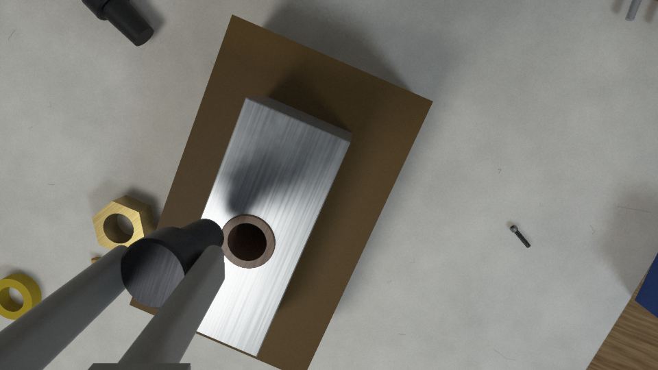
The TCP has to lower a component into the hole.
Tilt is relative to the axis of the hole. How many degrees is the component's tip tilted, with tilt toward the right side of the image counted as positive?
6°
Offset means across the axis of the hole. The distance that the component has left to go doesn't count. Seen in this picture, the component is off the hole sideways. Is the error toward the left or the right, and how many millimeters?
Toward the left, 11.3 mm
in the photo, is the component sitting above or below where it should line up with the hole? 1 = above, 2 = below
1
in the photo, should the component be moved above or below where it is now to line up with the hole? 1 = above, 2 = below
2
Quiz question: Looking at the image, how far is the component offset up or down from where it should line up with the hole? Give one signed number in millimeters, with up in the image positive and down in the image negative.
+8.4 mm
